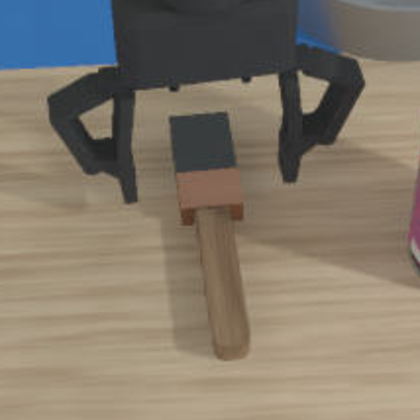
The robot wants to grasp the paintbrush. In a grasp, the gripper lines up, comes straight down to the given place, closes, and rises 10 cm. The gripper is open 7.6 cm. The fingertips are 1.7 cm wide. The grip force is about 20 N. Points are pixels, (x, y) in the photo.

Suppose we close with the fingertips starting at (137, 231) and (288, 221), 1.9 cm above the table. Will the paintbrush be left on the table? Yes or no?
Yes
